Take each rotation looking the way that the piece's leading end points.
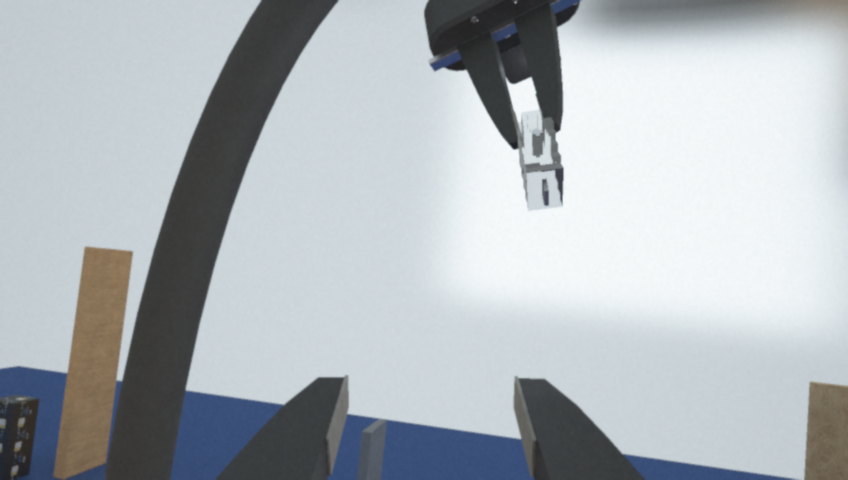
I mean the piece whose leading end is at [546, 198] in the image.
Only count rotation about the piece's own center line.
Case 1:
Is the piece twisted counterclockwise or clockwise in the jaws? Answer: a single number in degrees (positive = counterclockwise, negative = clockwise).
+19
